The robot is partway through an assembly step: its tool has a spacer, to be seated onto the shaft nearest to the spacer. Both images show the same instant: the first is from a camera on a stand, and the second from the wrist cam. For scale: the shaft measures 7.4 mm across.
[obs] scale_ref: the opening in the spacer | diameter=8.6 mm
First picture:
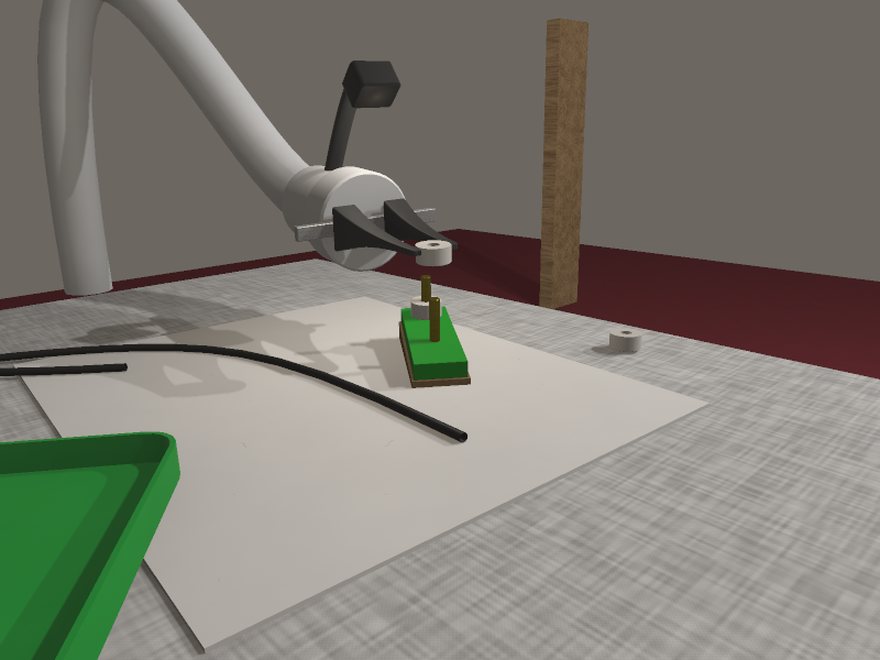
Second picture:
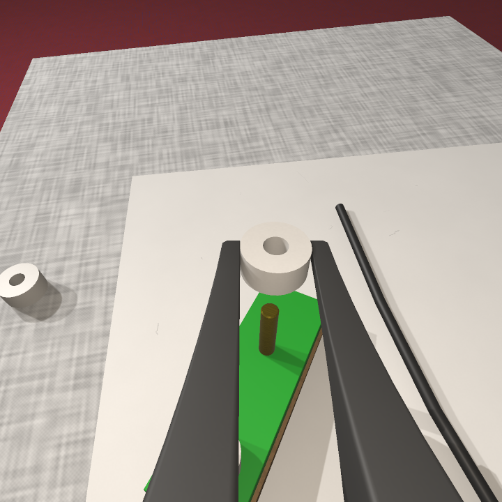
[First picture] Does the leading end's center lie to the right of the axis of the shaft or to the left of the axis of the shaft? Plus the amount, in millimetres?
0.3 mm left
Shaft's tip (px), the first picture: (434, 298)
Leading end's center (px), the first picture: (433, 261)
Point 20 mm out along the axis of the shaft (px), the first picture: (434, 269)
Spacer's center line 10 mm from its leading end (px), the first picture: (433, 246)
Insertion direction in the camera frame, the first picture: [0.01, 0.93, 0.37]
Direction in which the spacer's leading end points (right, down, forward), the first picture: [0.01, 0.93, 0.37]
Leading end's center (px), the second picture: (273, 268)
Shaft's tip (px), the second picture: (270, 309)
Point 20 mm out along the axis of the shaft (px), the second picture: (272, 277)
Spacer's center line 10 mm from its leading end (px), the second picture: (275, 249)
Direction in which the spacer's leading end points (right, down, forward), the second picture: [-0.01, 0.69, 0.72]
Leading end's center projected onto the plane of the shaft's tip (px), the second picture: (270, 310)
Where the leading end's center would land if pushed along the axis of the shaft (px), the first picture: (433, 298)
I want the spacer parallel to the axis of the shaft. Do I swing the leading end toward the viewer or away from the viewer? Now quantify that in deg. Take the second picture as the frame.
0 degrees
